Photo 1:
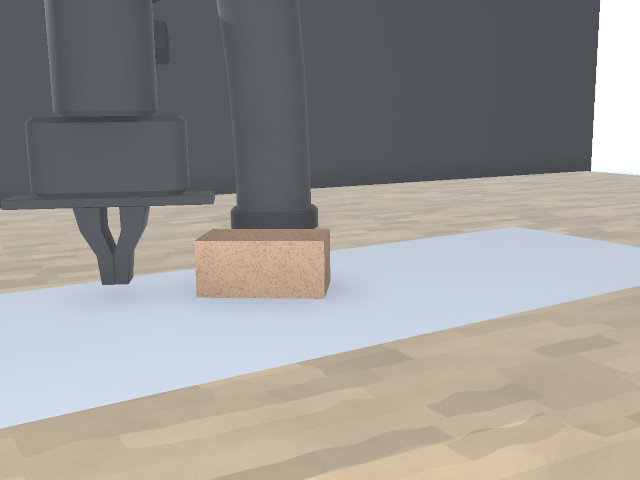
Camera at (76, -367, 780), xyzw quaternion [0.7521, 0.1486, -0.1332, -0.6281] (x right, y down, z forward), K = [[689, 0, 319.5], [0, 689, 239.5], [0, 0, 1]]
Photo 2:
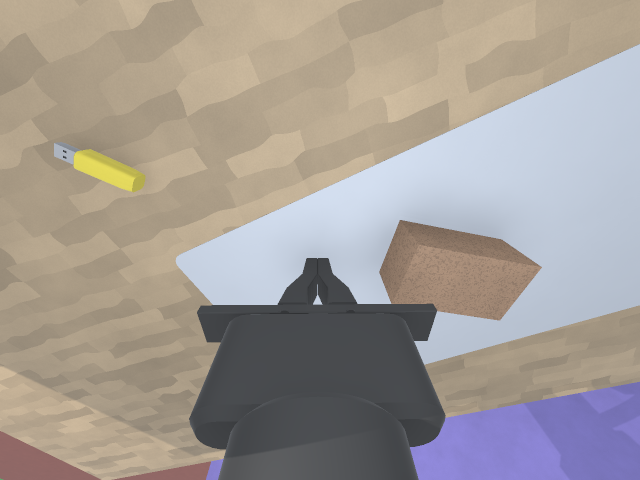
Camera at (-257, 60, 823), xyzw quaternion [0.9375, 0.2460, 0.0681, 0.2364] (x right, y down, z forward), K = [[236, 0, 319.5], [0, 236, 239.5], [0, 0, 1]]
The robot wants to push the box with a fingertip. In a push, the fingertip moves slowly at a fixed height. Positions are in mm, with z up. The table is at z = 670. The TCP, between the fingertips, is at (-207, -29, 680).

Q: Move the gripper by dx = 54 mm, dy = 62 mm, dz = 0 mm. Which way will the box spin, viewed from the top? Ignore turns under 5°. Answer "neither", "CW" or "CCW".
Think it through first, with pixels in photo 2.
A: The push goes from (317, 268) to (430, 235).
In photo 2, it goes mostly right.
The center of mass is at (449, 270). Projected to the push's height, it's at (444, 263).
The push's line passes above the center of mass.
Pushing right, above the center of mass, turns it clockwise.
Answer: CW
